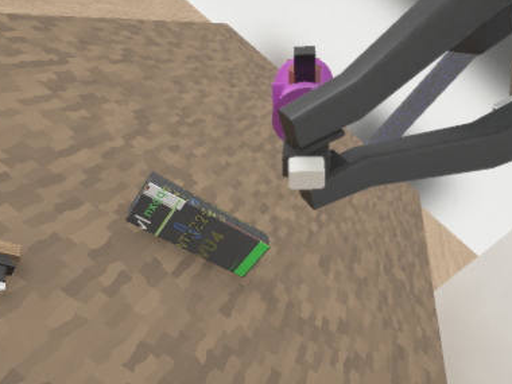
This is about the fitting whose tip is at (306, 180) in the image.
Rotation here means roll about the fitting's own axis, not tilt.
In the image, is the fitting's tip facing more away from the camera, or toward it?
Toward

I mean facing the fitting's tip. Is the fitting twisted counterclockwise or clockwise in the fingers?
Clockwise

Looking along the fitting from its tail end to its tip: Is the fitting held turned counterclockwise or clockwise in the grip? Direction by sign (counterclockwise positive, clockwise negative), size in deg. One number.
13

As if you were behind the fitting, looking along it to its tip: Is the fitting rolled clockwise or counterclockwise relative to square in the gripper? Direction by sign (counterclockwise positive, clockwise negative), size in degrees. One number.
13
